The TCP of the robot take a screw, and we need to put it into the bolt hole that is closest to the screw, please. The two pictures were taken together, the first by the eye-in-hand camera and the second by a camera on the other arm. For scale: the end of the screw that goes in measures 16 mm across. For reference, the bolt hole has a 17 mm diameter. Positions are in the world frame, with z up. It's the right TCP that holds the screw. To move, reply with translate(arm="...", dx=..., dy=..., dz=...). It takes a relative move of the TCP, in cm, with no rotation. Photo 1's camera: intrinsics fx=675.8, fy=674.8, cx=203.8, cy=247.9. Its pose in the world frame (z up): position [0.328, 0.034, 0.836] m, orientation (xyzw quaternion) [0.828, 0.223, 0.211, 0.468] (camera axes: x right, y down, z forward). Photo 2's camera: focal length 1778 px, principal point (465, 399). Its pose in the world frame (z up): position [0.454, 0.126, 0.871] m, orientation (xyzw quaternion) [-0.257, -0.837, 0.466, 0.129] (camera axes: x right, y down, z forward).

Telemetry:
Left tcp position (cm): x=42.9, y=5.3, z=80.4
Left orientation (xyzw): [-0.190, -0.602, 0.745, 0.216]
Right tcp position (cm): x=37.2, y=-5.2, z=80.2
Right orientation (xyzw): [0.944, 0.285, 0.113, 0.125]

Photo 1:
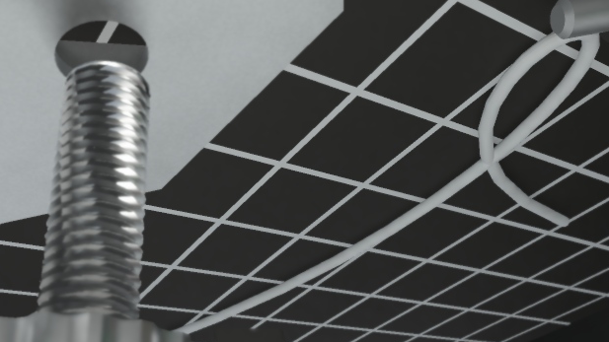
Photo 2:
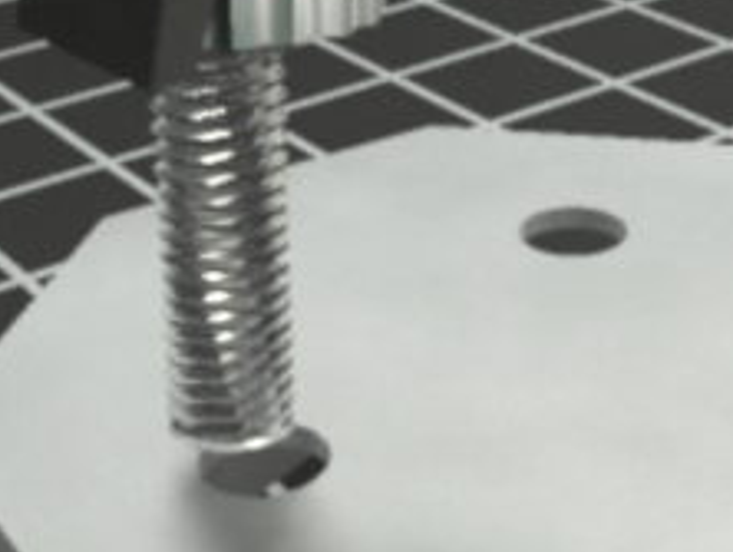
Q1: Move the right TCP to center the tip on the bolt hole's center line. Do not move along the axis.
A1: translate(arm="right", dx=-0.3, dy=0.3, dz=0.0)

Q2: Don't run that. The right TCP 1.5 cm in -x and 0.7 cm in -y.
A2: translate(arm="right", dx=-1.5, dy=-0.7, dz=0.0)
